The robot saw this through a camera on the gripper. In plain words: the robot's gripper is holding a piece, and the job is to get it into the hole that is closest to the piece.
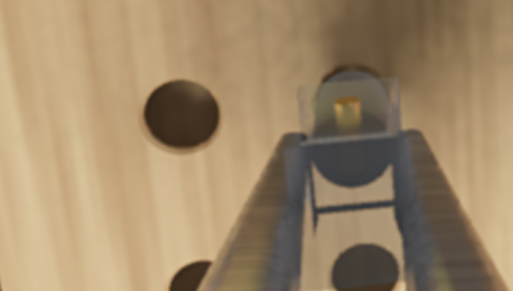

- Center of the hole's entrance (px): (352, 101)
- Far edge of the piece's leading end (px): (352, 135)
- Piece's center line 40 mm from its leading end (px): (352, 195)
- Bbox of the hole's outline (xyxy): [315, 66, 388, 135]
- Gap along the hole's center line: 1 mm
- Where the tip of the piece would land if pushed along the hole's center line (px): (352, 101)
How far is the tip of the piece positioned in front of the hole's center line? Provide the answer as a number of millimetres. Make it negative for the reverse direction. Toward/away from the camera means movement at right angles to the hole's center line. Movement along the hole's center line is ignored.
0
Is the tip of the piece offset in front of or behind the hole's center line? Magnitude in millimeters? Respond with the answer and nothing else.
0 mm
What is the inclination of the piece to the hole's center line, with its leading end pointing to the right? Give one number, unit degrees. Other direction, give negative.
0
